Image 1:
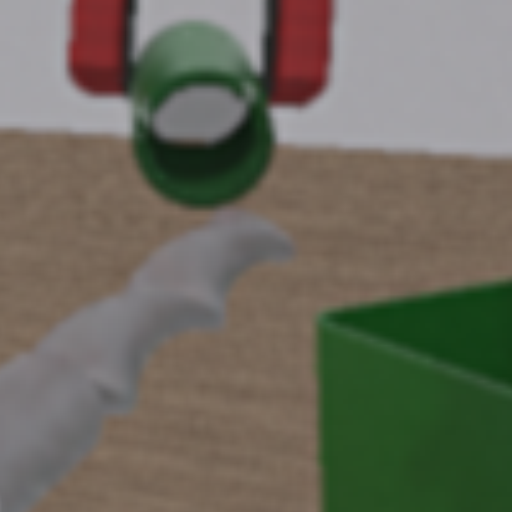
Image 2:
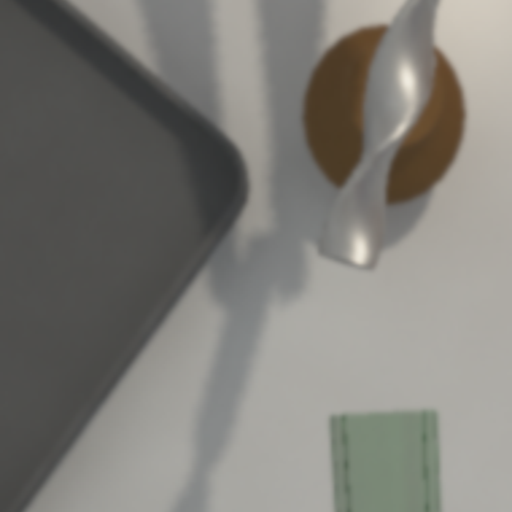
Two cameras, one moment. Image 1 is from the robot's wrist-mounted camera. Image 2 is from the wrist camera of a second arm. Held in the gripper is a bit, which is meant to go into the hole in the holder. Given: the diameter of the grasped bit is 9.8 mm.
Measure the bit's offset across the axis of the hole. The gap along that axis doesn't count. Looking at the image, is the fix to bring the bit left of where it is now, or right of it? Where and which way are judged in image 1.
The fix is to bring it left.
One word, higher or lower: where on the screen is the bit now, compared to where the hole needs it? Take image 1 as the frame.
lower
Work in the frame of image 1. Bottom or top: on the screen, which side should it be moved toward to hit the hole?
top
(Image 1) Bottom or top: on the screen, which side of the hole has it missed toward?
bottom
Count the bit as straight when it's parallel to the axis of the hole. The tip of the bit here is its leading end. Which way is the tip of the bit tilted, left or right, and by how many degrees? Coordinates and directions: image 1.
Right, 21 degrees
